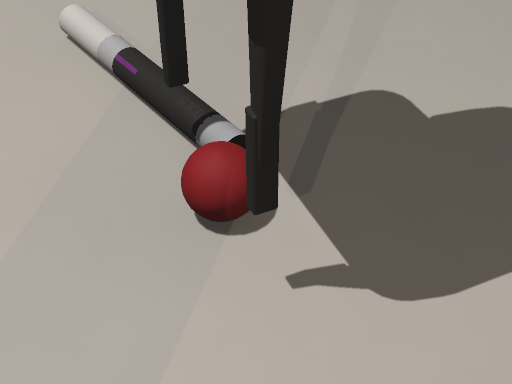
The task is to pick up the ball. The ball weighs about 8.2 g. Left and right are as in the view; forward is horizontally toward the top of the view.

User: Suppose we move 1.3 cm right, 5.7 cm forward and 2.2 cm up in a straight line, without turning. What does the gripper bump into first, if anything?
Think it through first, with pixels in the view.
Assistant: Path of the gripper's tip: (215, 138) to (253, 3)
Height above the table: 3.7 cm to 5.9 cm
Nothing is in the way.
Answer: Nothing
